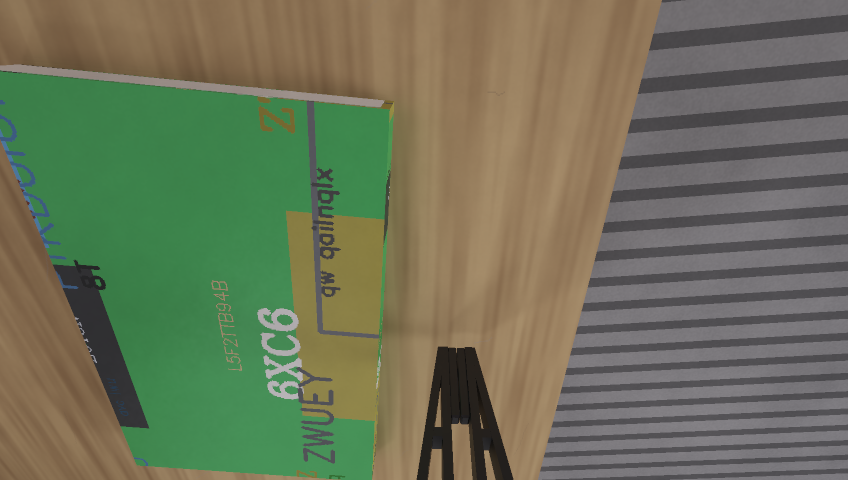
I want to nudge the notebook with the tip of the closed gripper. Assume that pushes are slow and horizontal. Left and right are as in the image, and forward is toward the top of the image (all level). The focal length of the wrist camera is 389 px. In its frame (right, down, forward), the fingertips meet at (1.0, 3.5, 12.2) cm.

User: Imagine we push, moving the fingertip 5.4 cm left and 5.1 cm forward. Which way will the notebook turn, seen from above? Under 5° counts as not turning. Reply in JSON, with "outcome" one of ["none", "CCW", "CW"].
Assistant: {"outcome": "CCW"}

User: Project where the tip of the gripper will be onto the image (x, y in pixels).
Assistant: (252, 197)

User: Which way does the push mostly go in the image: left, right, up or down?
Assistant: left

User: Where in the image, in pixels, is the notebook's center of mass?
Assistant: (238, 322)
